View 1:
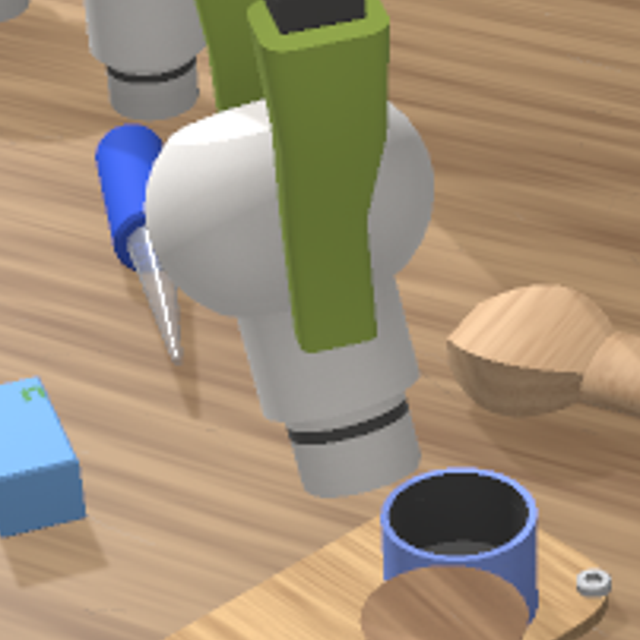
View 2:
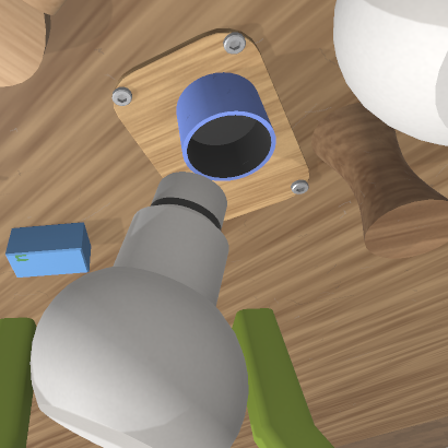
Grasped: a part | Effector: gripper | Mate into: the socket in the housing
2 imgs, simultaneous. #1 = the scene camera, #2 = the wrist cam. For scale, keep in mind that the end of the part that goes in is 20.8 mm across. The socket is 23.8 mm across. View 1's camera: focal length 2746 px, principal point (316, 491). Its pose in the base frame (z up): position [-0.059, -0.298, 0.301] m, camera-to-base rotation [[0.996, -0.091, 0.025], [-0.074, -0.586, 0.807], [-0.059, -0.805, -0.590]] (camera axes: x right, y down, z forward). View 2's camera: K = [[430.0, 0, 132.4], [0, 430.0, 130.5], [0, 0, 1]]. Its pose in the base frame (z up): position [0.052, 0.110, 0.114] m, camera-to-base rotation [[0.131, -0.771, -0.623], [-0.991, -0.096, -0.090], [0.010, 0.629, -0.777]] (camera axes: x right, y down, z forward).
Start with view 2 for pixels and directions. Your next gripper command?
Swing the part's rear end 22 deg right and 2 deg closer to the camera, pivoting on its tip. Shift the part 13 mm right and 11 mm closer to the camera. Then guide it straight in.
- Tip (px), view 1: (363, 475)
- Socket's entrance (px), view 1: (458, 513)
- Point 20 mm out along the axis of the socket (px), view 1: (455, 416)
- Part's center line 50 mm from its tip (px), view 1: (288, 195)
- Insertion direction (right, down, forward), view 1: [0.06, 0.81, 0.59]
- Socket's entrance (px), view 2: (228, 148)
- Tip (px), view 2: (192, 194)
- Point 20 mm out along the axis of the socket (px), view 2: (243, 201)
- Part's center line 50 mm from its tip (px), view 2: (136, 369)
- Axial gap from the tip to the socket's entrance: 4 mm
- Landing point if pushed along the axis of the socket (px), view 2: (191, 183)
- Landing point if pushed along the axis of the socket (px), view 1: (364, 495)
